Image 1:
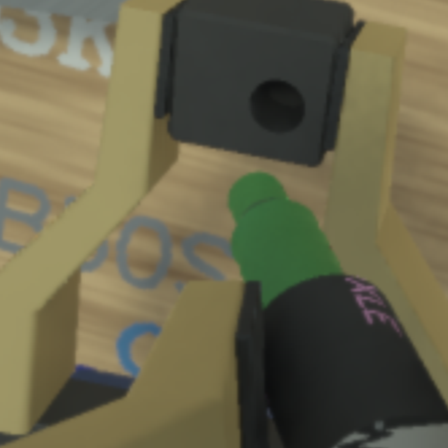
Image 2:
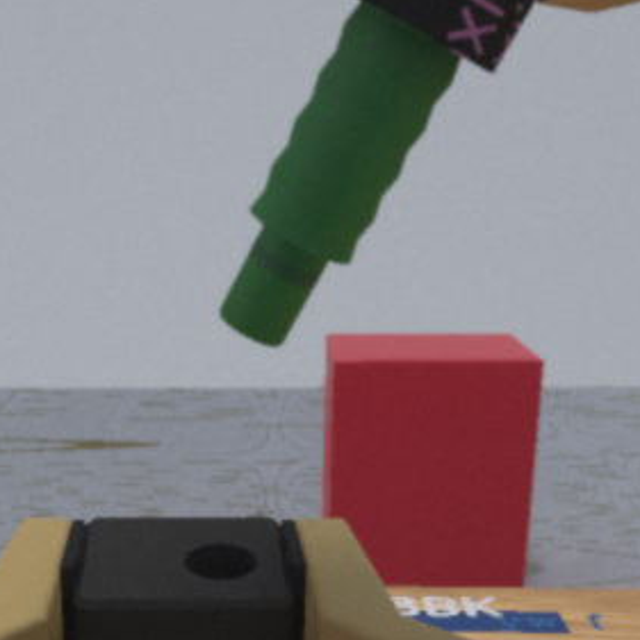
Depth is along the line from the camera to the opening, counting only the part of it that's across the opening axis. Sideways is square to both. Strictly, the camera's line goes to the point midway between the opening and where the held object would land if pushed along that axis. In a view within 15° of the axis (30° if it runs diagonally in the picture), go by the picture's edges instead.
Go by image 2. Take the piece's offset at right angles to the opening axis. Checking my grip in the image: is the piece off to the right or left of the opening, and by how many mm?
Right, 2.8 mm

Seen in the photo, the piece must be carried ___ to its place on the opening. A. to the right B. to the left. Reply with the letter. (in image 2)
B

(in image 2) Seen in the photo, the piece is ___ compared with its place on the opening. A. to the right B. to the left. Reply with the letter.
A

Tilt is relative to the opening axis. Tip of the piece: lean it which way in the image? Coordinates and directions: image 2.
Right
